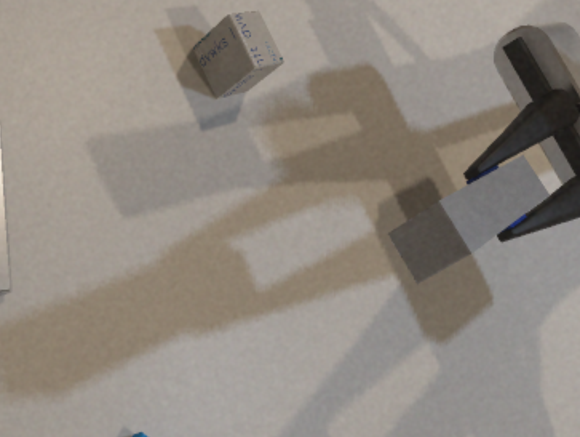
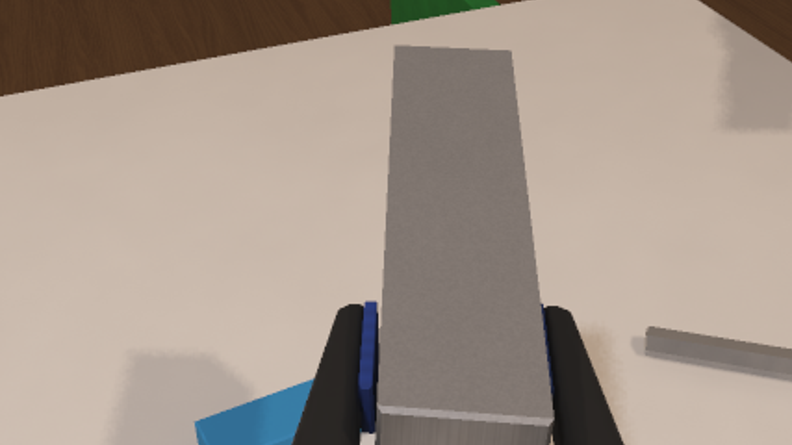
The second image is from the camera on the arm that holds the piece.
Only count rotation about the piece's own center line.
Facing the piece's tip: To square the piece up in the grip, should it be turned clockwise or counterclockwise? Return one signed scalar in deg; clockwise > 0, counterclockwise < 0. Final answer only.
4.5

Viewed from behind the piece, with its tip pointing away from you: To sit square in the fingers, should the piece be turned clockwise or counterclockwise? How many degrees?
Counterclockwise, 4.5°

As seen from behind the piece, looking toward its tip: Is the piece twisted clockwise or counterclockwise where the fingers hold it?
Clockwise

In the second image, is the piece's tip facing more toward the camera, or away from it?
Away

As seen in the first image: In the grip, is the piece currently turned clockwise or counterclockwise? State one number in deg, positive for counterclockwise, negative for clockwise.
4.5
